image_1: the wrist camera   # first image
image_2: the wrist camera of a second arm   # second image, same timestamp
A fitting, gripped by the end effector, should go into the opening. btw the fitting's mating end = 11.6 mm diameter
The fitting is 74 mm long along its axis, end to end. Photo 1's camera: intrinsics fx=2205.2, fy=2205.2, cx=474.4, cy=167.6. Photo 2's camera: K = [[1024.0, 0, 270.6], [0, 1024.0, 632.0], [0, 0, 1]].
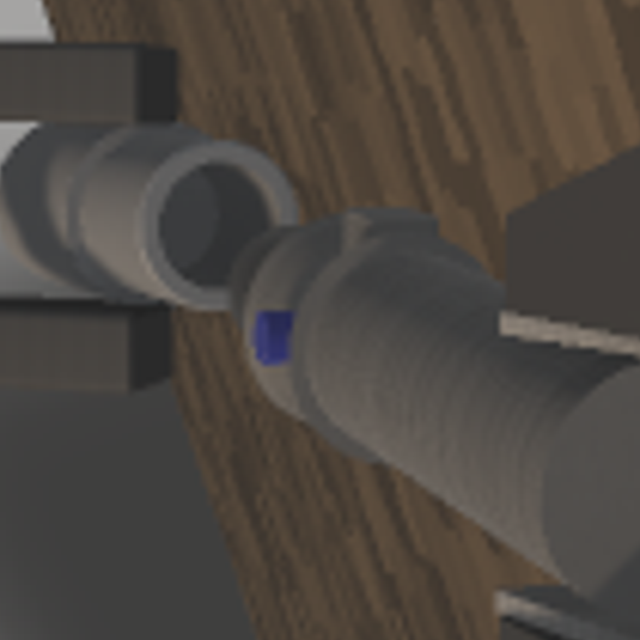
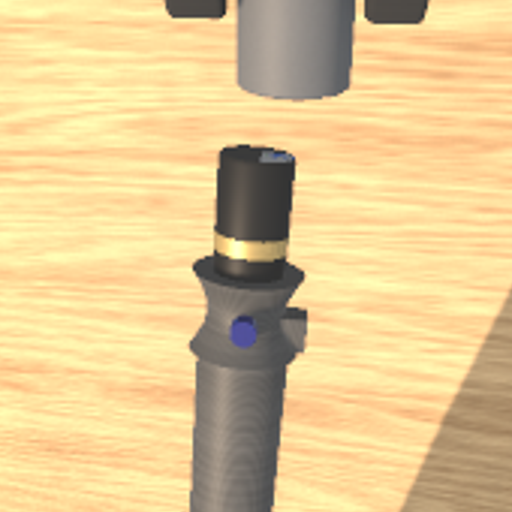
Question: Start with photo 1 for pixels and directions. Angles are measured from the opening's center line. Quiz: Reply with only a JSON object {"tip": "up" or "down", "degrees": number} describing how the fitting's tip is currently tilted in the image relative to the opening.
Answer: {"tip": "up", "degrees": 5}
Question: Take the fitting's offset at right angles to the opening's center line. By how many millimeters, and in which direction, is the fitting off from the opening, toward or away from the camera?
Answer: 3.9 mm away from the camera
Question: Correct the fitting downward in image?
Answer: No
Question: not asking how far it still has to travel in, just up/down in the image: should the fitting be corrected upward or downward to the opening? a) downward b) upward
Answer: b
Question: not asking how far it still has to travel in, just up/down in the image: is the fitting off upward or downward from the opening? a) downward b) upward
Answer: a
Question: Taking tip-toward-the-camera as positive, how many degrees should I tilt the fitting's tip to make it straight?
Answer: 4 degrees
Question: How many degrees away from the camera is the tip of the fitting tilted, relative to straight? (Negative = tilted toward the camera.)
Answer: 4°
